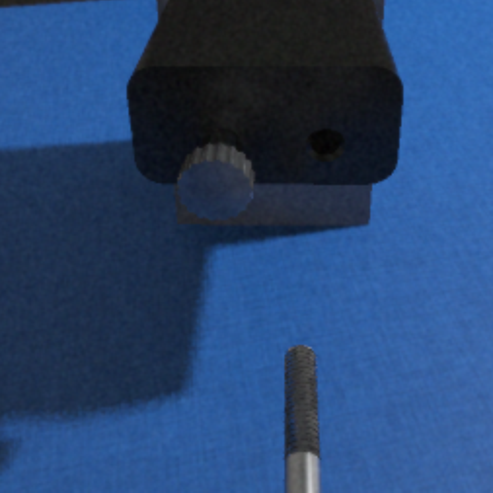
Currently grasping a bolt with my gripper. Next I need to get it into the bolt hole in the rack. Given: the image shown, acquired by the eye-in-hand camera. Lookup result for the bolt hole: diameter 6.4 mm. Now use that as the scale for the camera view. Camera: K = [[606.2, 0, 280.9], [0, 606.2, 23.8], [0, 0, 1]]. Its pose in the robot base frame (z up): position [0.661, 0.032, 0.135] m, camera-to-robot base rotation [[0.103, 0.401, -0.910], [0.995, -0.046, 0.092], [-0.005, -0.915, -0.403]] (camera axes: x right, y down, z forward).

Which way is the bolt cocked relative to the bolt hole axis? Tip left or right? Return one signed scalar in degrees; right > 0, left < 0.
0

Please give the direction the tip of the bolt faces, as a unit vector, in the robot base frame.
[-0.99, 0.11, 0.00]

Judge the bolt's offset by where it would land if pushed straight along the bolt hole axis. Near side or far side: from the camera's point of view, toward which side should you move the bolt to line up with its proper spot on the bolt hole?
Near side

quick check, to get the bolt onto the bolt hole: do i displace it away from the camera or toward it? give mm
toward the camera, 27.0 mm

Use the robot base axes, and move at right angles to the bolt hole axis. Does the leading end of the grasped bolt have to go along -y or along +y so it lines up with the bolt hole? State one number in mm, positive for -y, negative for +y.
-5.6

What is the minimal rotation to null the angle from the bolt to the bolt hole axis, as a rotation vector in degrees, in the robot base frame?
[0, 0, 0]
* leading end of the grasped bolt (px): [300, 355]
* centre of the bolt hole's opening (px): [325, 145]
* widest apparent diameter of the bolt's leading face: 31 px
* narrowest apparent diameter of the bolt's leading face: 22 px
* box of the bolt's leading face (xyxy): [285, 344, 315, 365]
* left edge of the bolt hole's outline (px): [310, 145]
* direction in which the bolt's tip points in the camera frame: [0.01, -0.40, 0.92]
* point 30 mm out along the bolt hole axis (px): [335, 251]
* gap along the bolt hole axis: 27.9 mm
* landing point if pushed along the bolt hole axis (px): [298, 245]
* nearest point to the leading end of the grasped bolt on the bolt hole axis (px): [334, 242]
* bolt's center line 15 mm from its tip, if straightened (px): [302, 438]
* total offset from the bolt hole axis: 27.9 mm
